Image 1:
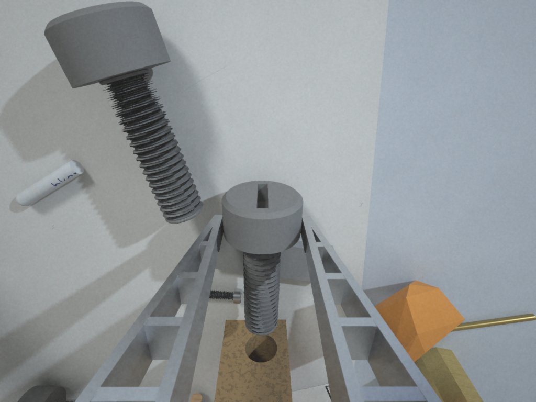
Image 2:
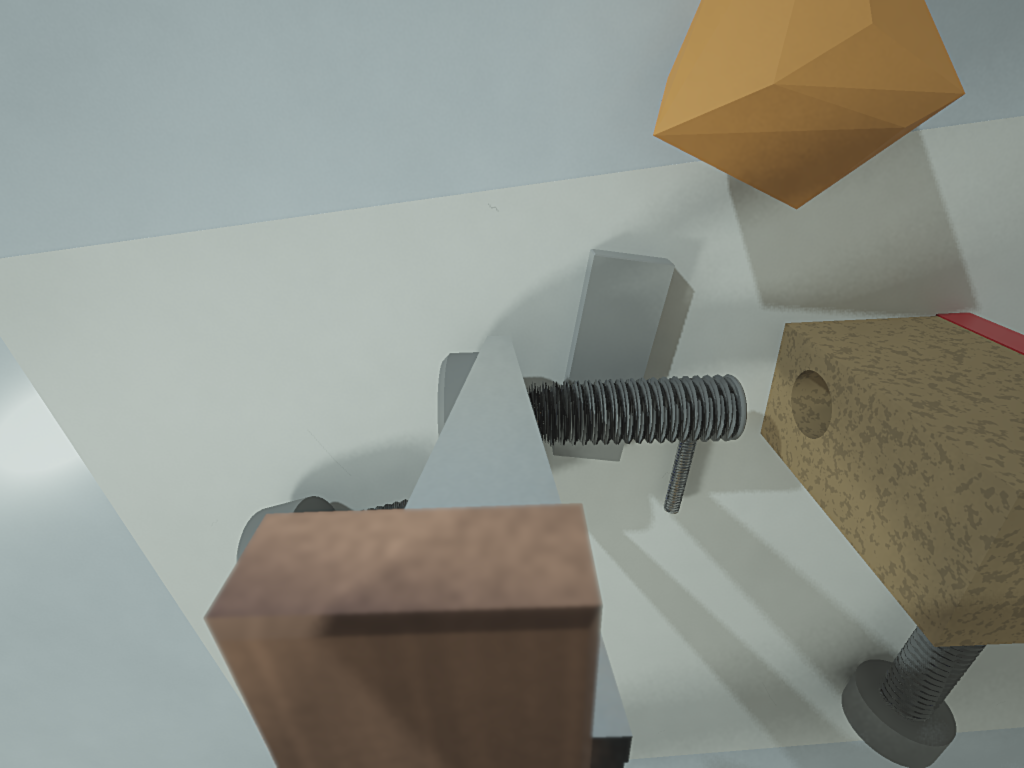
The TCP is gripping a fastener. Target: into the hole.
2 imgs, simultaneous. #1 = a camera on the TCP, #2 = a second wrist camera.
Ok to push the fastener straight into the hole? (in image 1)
Yes. It's lined up and straight, so push it straight in.
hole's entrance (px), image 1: [261, 347]
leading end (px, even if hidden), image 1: [261, 322]
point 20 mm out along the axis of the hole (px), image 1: [261, 325]
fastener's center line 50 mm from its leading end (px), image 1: [262, 255]
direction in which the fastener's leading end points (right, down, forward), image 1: [-0.02, 0.88, 0.47]
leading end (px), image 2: [732, 407]
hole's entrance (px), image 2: [810, 404]
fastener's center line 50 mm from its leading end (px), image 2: [563, 413]
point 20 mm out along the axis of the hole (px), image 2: [742, 407]
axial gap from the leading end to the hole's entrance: 23 mm
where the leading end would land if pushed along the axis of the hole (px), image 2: [810, 403]
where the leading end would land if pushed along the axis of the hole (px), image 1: [261, 347]

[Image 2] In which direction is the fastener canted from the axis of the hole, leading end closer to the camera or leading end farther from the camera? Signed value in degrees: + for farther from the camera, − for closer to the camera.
0

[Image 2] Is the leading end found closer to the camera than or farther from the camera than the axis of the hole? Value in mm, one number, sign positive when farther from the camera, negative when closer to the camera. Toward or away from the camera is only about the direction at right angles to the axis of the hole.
0
